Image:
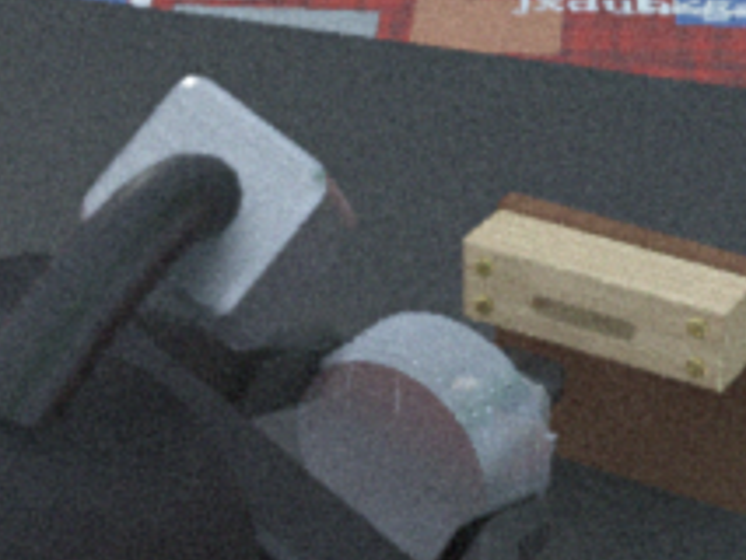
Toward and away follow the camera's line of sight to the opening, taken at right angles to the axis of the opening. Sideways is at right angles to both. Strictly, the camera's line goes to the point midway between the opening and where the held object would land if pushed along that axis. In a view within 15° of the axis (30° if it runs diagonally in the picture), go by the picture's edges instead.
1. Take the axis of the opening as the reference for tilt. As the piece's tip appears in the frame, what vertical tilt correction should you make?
Tip tilted up
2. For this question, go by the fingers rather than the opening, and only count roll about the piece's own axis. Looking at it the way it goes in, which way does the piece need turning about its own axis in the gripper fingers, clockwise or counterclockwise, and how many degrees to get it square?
23° clockwise
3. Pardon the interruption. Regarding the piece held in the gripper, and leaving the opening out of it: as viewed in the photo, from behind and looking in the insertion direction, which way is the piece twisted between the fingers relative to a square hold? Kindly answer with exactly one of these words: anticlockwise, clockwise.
anticlockwise
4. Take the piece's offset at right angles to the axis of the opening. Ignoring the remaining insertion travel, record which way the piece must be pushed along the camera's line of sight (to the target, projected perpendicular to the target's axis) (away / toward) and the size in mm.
Toward, 8.9 mm
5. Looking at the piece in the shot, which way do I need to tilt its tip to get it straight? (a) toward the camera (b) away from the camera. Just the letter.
b
